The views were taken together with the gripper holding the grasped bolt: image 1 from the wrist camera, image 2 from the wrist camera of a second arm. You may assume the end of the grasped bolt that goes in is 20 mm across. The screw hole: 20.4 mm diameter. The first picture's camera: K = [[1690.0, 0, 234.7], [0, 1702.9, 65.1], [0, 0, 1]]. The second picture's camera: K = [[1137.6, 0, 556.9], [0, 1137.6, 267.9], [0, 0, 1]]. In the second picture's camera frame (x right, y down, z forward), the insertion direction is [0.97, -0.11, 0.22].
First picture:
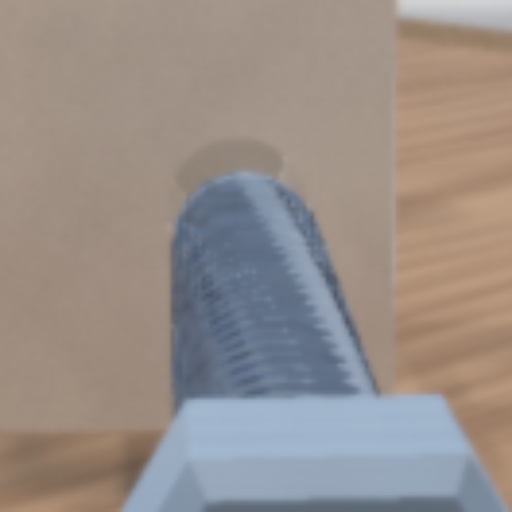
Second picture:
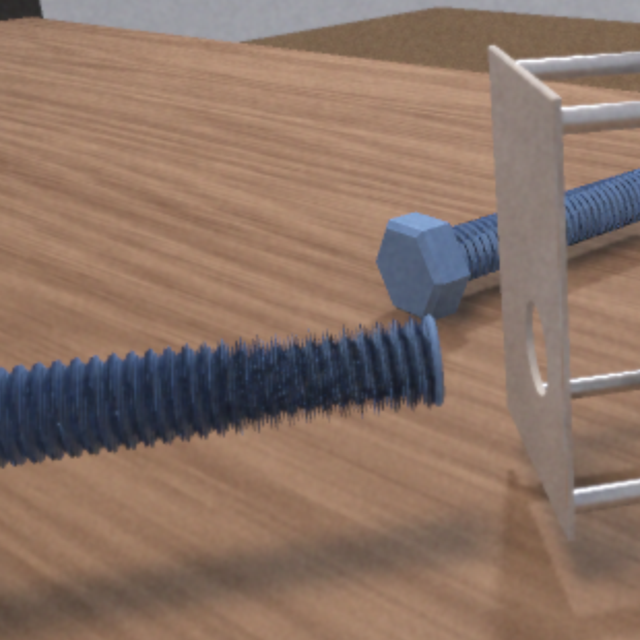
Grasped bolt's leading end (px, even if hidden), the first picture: [244, 243]
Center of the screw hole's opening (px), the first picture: [237, 207]
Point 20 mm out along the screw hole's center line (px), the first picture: [243, 242]
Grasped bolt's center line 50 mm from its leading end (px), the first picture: [267, 365]
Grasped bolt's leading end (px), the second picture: [437, 360]
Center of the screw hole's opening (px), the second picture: [535, 347]
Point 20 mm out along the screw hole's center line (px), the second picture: [442, 360]
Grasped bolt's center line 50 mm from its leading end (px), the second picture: [188, 392]
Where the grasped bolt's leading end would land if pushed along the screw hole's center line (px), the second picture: [535, 347]
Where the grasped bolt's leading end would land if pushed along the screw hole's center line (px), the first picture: [237, 206]
